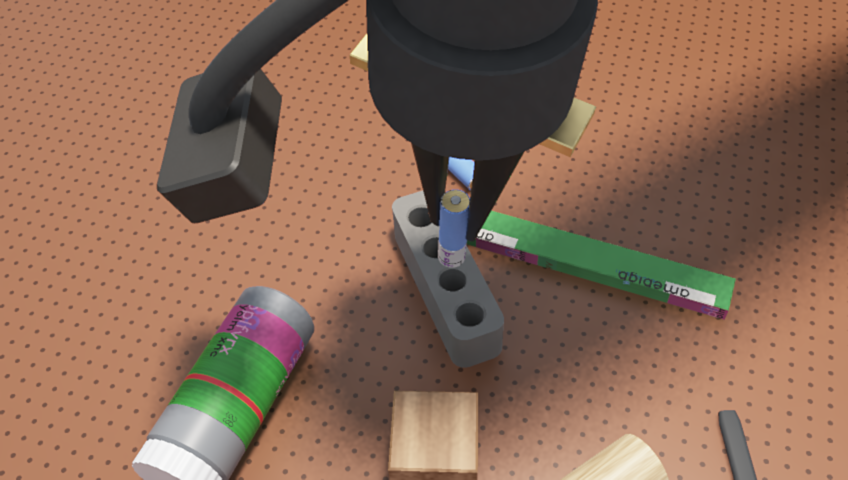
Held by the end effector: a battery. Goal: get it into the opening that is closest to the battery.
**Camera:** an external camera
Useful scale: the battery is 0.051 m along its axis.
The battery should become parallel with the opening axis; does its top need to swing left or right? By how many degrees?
Left, 3 deg
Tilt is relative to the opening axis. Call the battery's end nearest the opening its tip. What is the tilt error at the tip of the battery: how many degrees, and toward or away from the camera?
6° away from the camera
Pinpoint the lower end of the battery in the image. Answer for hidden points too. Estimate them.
[451, 256]
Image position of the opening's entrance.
[452, 278]
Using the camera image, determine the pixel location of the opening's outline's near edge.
[452, 290]
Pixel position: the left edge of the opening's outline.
[438, 279]
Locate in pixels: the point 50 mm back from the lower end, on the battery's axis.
[455, 201]
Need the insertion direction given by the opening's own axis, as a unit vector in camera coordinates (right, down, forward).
[0.04, 0.62, 0.78]
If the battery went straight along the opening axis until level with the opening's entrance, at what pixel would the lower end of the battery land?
[452, 278]
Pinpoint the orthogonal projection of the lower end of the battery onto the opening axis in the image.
[452, 256]
